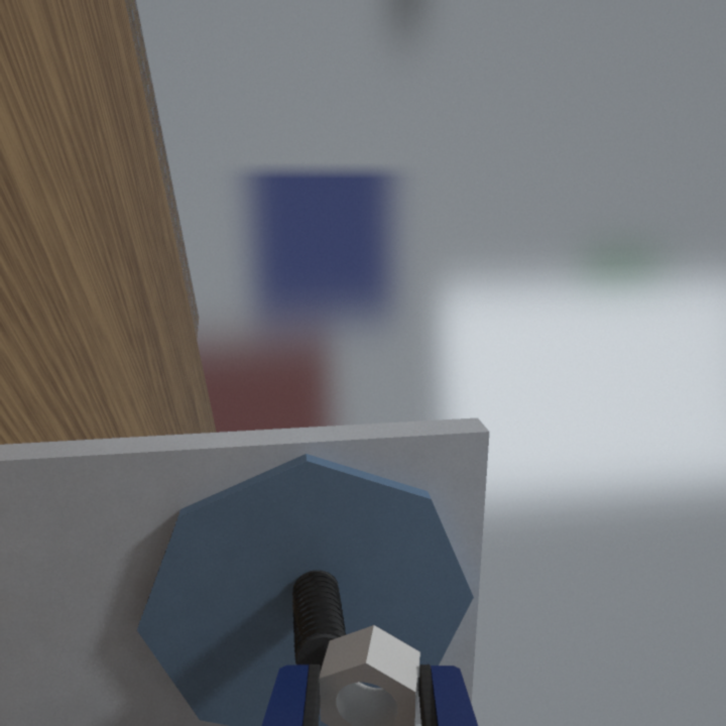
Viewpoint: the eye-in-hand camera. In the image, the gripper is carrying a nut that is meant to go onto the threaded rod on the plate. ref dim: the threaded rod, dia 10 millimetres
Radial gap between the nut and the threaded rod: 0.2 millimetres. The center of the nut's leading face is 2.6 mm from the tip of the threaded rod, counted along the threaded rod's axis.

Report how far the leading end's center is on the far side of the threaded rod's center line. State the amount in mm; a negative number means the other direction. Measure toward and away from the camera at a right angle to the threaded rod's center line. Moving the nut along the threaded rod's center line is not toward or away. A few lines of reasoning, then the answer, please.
Leading end at [374, 665], threaded rod at [322, 658]
Gap along the axis ≈ 2.6 mm
Pushed straight on, it lands at [372, 654]
Its miss has a component of 6.2 px to the far side
Scale that way ≈ 4.41 px/mm
Offset = 6.2 / 4.41 = 1.4 mm
Final answer: 1.4

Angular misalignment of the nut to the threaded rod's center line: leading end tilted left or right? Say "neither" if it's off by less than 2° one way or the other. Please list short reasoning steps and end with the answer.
Leading end at [374, 665]
10 mm back along its center line: [365, 714]
If it were straight, that would be at [384, 713]
The difference has a component of 19.0 px left
At about 6.17 px/mm, that's 19.0 / 6.17 = 3.1 mm
Its tail end leans asin(3.1 / 10) = 18° that way, so its leading end points right
Final answer: right
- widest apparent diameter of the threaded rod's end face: 54 px
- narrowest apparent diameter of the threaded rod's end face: 42 px
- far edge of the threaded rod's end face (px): [325, 678]
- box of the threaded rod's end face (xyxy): [295, 636, 348, 679]
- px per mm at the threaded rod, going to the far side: 4.4
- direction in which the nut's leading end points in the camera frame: [0.17, -0.32, 0.93]
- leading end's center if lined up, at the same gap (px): [323, 669]
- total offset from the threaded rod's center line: 9.2 mm
